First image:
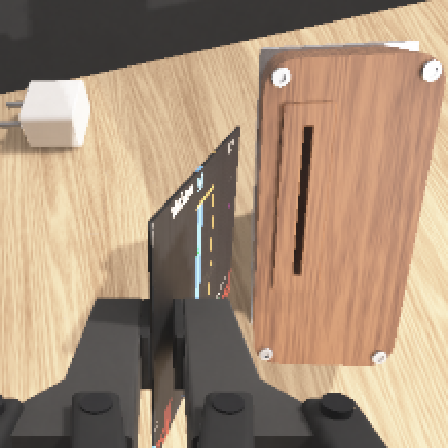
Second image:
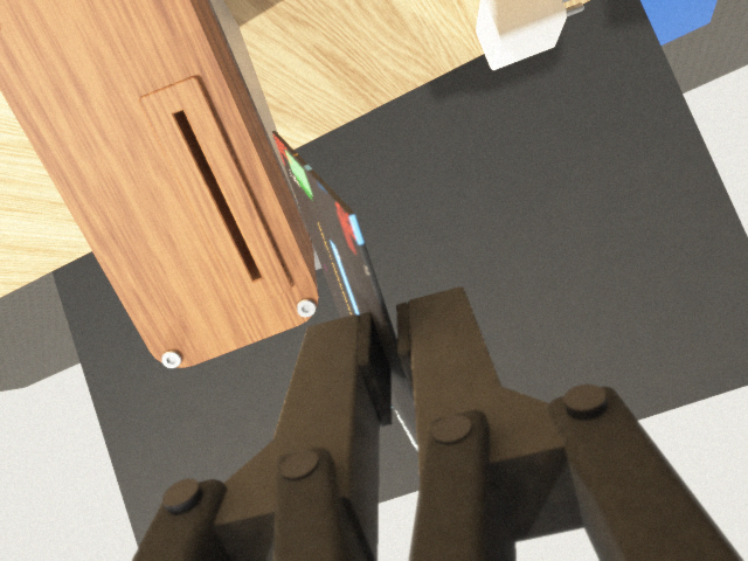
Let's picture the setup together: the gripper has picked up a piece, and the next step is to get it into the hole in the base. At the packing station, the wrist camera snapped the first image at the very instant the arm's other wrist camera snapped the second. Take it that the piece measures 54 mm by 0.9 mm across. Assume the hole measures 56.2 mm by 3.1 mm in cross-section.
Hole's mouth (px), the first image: [302, 206]
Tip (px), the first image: [233, 214]
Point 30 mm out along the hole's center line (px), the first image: [309, 234]
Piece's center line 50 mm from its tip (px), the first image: [196, 279]
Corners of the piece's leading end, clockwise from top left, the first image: [237, 130], [240, 130], [229, 286], [227, 286]
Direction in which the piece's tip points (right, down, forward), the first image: [0.29, -0.50, 0.81]
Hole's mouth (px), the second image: [219, 200]
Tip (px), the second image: [309, 228]
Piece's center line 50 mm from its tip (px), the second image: [352, 294]
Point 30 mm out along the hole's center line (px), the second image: [210, 233]
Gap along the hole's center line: 3.3 cm
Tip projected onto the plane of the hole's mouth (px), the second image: [305, 193]
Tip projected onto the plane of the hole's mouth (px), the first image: [235, 186]

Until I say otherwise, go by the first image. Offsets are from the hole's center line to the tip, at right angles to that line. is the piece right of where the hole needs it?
no

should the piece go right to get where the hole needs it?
yes

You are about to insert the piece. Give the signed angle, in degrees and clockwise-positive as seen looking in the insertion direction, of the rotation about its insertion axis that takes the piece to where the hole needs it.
-3°

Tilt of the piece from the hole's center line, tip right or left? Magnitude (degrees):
Right, 9°

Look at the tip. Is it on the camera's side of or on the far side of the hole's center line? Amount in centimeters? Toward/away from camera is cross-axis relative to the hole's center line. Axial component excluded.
Camera's side, 1.1 cm

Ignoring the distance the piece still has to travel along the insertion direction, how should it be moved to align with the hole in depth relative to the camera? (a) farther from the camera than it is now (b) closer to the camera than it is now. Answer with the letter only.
a

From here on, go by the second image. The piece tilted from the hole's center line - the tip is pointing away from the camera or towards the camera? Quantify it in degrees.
Away, 5°

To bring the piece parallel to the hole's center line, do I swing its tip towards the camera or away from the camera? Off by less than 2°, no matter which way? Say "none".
Towards

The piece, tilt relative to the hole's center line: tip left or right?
Left

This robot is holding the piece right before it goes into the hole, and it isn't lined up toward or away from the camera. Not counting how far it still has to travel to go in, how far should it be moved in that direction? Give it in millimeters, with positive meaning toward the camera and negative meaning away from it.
-5 mm

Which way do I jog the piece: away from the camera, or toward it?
away
